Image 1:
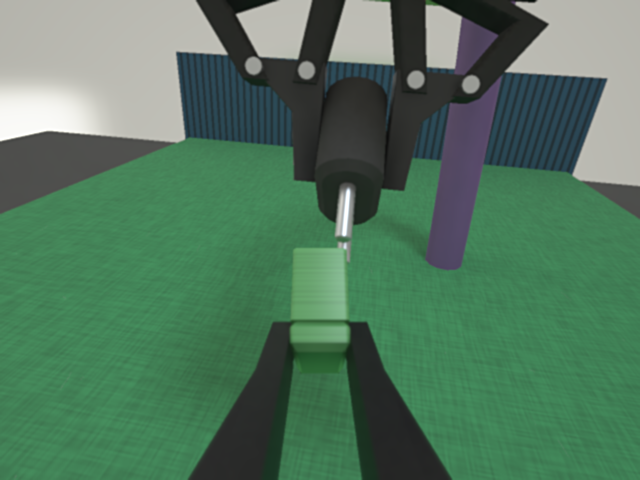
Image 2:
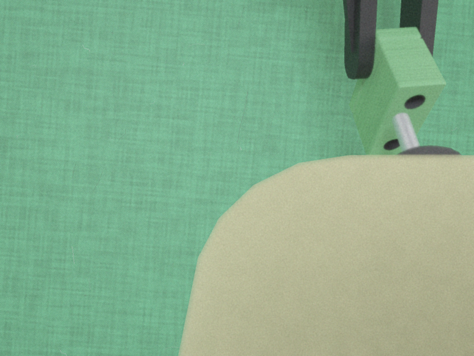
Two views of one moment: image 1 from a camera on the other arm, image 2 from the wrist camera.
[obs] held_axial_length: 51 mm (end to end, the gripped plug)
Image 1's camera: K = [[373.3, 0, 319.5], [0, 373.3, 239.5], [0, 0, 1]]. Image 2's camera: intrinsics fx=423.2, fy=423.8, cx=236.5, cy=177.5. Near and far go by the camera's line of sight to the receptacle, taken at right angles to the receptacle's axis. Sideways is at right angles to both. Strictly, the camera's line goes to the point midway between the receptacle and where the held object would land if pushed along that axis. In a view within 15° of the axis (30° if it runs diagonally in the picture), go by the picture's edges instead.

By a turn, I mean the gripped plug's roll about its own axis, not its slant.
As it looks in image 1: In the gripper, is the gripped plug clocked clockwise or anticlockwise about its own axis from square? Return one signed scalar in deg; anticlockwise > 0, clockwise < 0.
3
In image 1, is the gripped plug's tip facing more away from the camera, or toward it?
Toward
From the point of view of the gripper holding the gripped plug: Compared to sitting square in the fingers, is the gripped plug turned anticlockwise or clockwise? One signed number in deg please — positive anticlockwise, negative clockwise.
-3
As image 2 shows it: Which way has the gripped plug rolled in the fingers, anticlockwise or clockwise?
Clockwise
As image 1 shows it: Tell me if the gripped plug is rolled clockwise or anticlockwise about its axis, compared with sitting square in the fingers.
Anticlockwise
